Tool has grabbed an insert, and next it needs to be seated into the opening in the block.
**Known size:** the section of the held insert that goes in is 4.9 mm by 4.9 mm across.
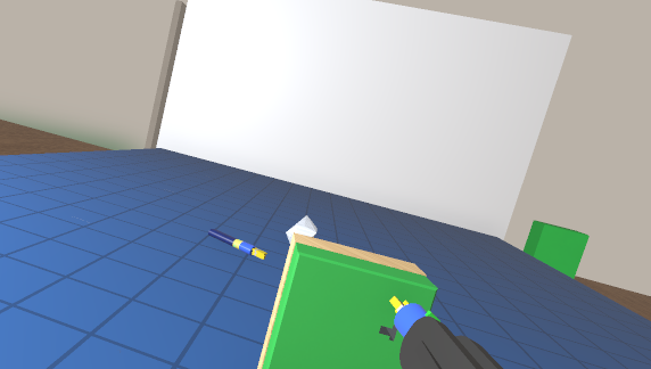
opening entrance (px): [387, 331]
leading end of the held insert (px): [397, 303]
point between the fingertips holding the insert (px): [430, 342]
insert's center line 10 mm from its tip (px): [408, 316]
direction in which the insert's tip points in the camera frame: [0.07, -0.09, 0.99]
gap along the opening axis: 0.3 mm
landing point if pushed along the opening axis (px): [397, 302]

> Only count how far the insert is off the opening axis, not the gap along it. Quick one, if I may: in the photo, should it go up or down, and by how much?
Down, 9.8 mm

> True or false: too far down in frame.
False

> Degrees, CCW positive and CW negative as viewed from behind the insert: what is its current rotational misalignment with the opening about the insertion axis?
-28°

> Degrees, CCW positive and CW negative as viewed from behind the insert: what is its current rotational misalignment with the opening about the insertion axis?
-28°

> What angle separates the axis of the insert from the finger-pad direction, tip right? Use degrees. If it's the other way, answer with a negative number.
-1

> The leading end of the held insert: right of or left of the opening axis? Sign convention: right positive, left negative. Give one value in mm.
+2.5

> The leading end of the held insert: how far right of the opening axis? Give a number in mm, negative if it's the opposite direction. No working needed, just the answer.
+2.5

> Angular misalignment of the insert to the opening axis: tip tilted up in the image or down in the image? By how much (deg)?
1° down
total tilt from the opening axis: 2°
